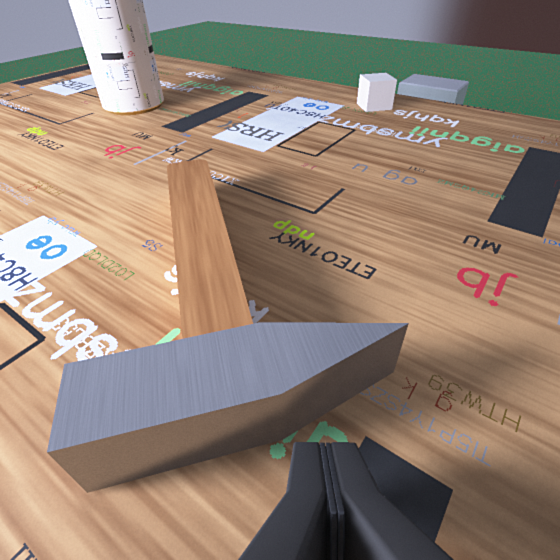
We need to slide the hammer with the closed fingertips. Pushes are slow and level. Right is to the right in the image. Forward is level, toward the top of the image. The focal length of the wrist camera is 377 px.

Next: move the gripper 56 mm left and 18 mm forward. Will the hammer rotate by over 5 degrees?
Yes

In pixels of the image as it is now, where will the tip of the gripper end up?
(155, 417)

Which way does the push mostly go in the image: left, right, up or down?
left

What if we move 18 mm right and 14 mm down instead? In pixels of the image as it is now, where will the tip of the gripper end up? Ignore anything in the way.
(378, 488)

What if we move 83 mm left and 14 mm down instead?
(71, 490)
